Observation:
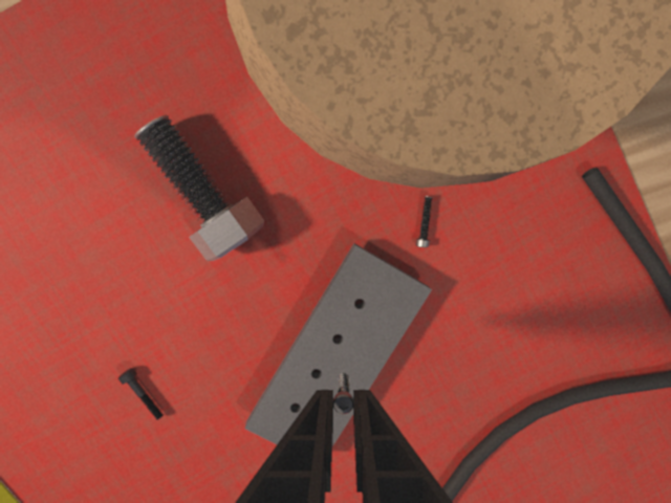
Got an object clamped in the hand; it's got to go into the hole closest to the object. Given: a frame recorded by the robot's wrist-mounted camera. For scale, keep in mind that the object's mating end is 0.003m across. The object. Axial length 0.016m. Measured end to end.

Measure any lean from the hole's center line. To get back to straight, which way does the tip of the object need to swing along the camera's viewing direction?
Toward the camera
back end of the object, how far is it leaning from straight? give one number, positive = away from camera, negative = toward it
-3°
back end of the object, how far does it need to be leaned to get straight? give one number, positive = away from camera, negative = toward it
+3°
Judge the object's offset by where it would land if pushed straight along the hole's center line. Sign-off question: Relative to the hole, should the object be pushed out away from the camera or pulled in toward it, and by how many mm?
Out away from the camera, 2.4 mm
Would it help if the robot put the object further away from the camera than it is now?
Yes
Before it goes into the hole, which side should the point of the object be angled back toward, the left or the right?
It should be angled back toward the left.
